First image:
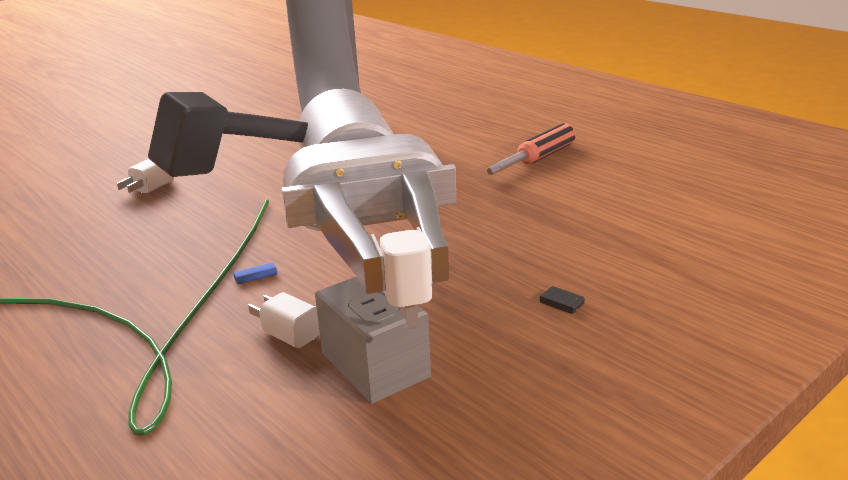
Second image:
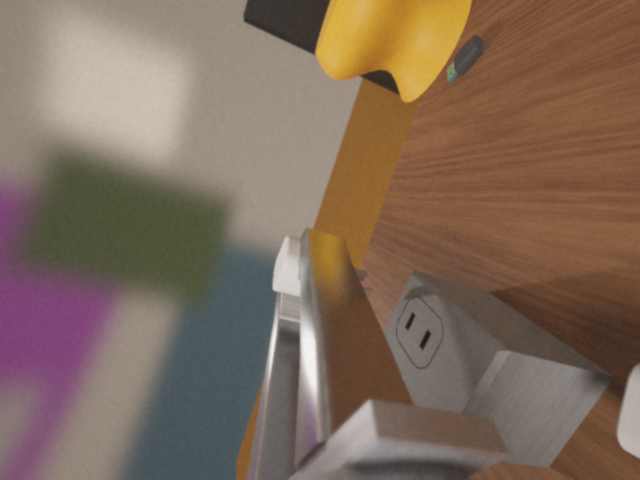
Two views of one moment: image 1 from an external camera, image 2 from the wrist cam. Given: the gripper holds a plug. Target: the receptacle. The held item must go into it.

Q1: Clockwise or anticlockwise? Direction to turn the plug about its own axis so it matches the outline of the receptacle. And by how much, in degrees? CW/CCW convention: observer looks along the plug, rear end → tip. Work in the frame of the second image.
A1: Anticlockwise, 20°
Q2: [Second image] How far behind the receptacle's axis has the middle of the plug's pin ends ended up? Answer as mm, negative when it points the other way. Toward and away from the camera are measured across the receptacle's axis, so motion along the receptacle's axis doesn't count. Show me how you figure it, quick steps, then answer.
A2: The second image: tip at (367, 285), receptacle at (417, 330)
The first image: tip at (409, 321), receptacle at (373, 306)
Let g be the gap along the axis, d the offset away from the second image's camera, and s the offset downward in the second image
s ≈ -13.7 mm
In the second image it looks 26.9 mm out along the axis: 0.81 g + 0.59 d + 0.04 s = 26.9
In the first image it looks -9.2 mm out along the axis: 0.84 g - 0.34 d + 0.42 s = -9.2
Solving: g = 9.5 mm, d = 33.5 mm
Answer: 33.5
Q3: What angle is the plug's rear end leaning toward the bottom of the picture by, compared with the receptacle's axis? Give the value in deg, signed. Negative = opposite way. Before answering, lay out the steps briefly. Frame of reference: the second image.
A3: Tip at (367, 285)
30 mm back along its center line: (312, 270)
If it were straight, that would be at (312, 270)
The difference has a component of 0.4 px toward the bottom of the picture
At about 2.07 px/mm, that's 0.4 / 2.07 = 0.2 mm
Its rear end leans asin(0.2 / 30) = 0° that way
Answer: 0
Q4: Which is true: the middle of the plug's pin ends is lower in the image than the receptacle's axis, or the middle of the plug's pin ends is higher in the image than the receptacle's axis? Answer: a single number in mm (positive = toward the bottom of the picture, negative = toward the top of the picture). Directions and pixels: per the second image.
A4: -13.7
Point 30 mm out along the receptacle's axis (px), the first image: (369, 259)
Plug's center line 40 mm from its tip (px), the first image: (405, 252)
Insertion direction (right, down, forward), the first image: [0.04, 0.88, 0.48]
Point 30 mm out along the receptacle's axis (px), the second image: (350, 313)
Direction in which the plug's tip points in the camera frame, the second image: [0.93, 0.27, 0.25]
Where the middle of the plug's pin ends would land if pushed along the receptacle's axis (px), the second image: (383, 289)
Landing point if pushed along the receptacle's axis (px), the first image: (410, 336)
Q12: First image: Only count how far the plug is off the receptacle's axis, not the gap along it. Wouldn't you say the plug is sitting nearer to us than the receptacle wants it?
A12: Yes
